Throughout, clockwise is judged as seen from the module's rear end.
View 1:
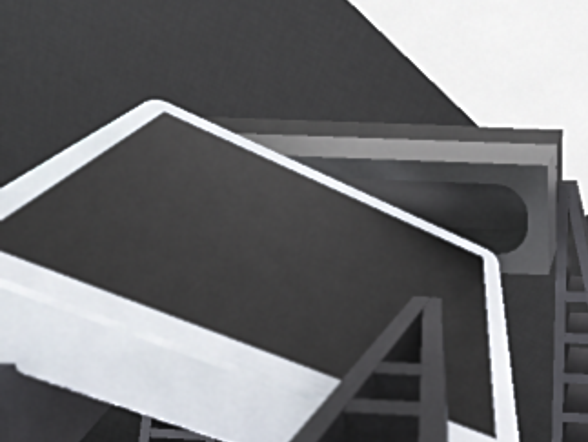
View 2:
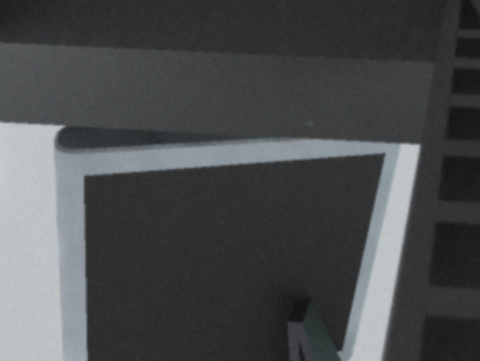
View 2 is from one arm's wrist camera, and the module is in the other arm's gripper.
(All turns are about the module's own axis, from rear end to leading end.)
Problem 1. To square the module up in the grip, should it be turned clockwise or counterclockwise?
counterclockwise

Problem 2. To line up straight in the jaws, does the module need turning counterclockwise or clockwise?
counterclockwise
